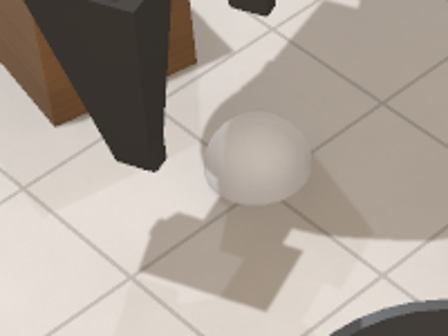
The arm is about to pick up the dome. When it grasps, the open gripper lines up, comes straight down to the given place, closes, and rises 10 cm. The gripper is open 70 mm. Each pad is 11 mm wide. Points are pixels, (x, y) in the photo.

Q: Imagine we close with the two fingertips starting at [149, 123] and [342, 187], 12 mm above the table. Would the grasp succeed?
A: No.
